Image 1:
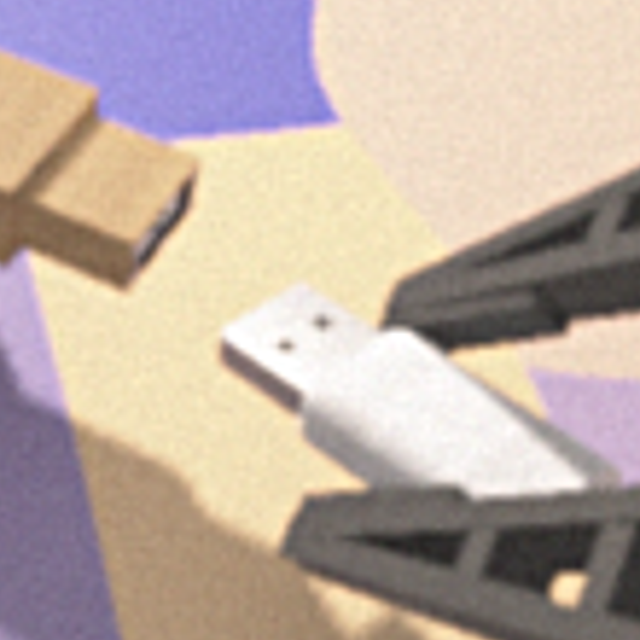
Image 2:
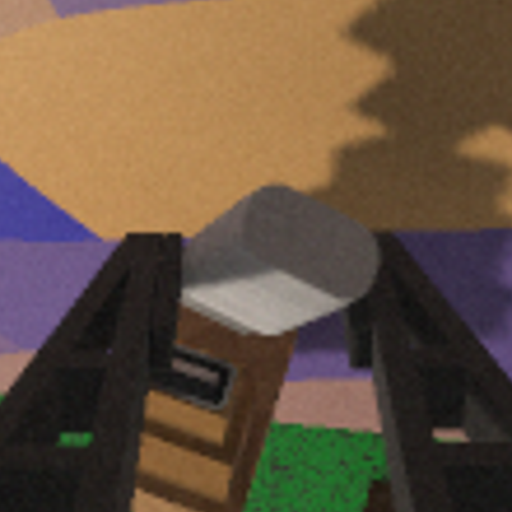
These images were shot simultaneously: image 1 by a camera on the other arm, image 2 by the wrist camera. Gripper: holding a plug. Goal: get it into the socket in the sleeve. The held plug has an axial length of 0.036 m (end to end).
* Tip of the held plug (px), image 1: (259, 321)
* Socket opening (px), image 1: (164, 225)
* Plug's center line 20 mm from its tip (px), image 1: (419, 429)
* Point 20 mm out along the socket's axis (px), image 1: (349, 303)
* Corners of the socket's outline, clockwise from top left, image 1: (194, 173), (189, 208), (134, 279), (138, 244)
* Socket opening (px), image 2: (181, 371)
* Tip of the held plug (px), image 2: (210, 299)
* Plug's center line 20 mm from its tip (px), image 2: (260, 270)
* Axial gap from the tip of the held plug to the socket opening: 12 mm
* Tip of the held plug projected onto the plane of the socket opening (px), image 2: (208, 333)
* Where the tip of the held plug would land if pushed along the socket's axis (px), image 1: (152, 275)
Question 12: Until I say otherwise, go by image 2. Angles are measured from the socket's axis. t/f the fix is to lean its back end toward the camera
false
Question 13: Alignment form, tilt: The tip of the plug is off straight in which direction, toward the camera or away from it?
The tip is off straight by 11.6° away from the camera.
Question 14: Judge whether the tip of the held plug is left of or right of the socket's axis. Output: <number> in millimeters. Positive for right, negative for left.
3
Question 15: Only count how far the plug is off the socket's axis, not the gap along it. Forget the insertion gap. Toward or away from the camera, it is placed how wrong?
Too far away from the camera
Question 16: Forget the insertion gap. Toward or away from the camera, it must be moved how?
Toward the camera
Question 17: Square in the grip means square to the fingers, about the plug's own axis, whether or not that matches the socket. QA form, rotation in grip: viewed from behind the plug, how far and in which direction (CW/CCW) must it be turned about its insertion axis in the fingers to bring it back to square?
23.1° CCW
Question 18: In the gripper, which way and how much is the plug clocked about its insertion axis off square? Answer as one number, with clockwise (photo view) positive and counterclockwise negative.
23.1°
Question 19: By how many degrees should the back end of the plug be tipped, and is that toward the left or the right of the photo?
15.7°, toward the left.
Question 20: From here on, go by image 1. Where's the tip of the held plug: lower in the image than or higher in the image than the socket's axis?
Lower
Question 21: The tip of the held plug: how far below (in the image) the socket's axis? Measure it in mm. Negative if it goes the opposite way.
5
